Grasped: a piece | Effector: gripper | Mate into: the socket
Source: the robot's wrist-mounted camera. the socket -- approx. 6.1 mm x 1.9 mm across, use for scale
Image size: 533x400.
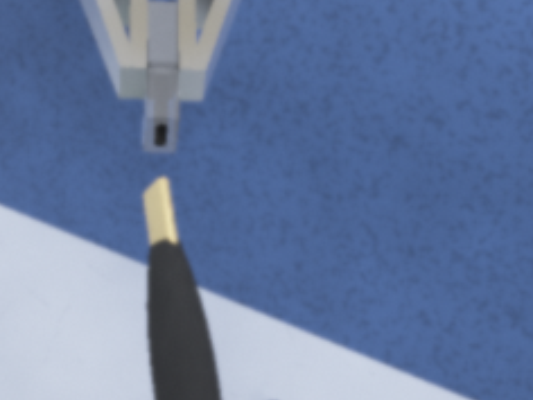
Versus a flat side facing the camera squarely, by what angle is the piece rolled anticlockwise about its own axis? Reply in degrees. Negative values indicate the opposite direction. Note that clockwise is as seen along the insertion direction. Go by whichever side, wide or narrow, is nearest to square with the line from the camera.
-29

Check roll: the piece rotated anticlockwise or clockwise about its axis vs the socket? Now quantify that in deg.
22° clockwise

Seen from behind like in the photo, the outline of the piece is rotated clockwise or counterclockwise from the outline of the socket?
clockwise

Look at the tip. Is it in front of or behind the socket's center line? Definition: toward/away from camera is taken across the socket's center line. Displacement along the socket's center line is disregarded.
In front

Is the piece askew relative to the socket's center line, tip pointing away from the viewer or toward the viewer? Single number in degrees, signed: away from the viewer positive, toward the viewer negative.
-7

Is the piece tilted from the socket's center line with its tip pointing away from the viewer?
No
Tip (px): [155, 186]
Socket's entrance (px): [161, 135]
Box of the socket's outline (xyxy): [153, 123, 168, 146]
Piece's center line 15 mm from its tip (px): [172, 296]
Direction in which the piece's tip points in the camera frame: [-0.13, -0.82, 0.56]
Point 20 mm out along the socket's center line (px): [160, 256]
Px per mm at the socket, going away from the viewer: 3.8
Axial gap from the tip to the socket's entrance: 15.4 mm
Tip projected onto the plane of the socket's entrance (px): [156, 93]
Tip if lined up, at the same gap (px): [160, 226]
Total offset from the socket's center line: 10.4 mm
